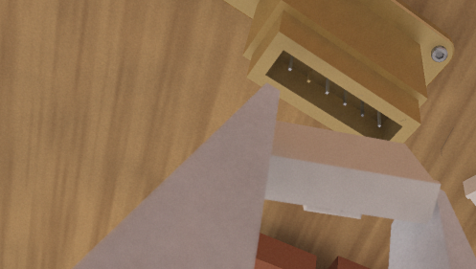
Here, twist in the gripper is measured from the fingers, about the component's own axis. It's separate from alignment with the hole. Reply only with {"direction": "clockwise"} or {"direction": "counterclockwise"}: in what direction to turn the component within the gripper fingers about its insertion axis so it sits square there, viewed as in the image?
{"direction": "clockwise"}
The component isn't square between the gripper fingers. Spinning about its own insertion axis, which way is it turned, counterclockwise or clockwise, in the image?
counterclockwise
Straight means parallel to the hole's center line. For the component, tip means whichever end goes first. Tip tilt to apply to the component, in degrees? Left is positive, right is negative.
-8°
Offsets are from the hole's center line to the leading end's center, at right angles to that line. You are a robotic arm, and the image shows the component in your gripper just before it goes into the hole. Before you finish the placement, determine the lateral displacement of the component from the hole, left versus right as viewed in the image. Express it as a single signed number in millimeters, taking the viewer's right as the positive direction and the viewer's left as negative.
-3 mm
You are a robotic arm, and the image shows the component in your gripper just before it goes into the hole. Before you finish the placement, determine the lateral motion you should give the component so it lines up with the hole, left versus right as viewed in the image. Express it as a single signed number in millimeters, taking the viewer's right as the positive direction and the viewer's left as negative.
+3 mm
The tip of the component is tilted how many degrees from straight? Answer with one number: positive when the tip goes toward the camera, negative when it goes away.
-19°
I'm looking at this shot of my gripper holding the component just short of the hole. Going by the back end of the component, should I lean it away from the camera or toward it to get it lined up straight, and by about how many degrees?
Away from the camera, 19°
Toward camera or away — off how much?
4 mm toward the camera.
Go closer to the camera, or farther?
Farther.
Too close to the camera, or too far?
Too close.
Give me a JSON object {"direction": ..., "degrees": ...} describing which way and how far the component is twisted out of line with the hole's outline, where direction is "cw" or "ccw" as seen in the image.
{"direction": "ccw", "degrees": 22}
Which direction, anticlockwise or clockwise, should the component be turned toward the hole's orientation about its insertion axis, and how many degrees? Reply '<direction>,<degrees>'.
clockwise,22
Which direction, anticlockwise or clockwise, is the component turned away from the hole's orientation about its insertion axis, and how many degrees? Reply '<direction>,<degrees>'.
anticlockwise,22
